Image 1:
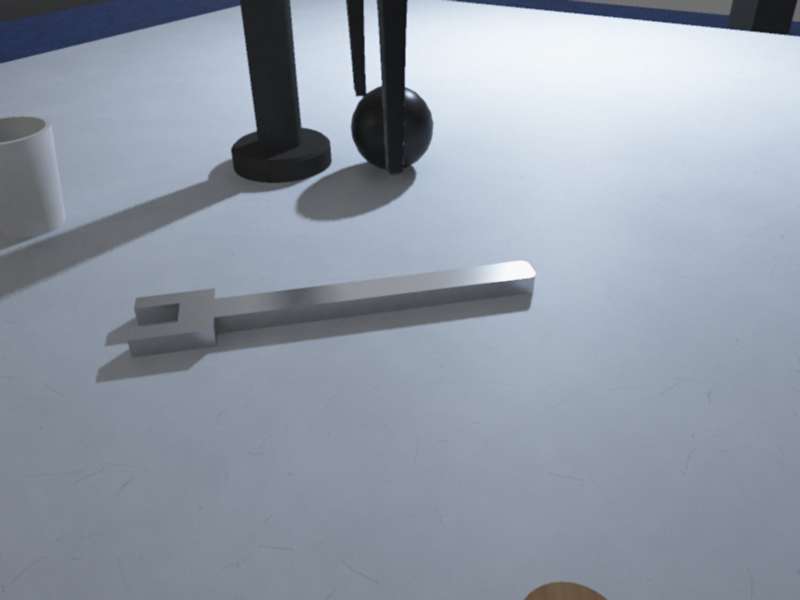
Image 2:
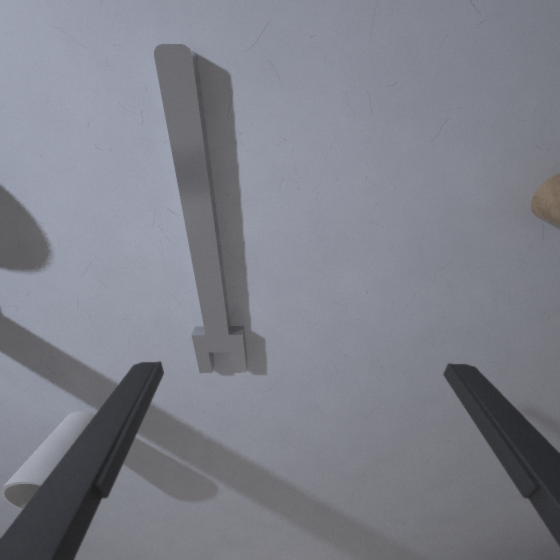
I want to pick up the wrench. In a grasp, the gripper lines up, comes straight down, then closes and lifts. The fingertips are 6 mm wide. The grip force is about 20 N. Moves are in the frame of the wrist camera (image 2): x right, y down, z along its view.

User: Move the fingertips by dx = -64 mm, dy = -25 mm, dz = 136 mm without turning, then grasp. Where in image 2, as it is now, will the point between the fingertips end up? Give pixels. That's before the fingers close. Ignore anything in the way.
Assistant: (213, 286)

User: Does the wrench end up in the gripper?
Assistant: Yes

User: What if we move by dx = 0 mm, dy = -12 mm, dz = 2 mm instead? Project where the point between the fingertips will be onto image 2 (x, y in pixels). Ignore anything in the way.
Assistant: (304, 330)

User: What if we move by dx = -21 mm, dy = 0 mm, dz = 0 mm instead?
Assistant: (243, 367)

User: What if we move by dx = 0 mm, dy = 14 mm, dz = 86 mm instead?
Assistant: (293, 347)

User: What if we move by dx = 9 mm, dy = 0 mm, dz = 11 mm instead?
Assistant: (327, 358)
